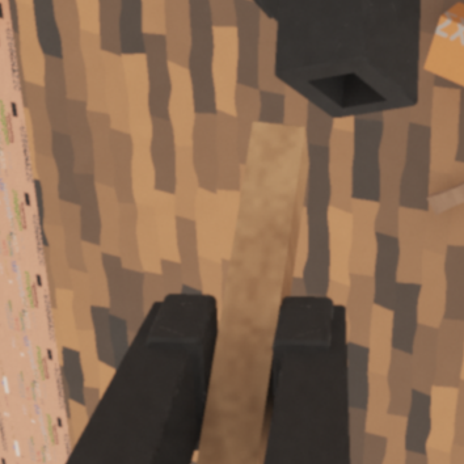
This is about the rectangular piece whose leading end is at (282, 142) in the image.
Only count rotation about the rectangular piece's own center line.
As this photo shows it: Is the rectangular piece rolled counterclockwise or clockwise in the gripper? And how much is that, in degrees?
0°
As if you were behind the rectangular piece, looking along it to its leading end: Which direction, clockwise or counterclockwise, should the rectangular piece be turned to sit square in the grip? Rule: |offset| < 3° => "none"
none
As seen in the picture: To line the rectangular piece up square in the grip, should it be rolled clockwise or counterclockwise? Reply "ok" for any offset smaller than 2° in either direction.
ok
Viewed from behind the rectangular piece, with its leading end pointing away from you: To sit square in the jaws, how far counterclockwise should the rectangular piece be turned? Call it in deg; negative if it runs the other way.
0
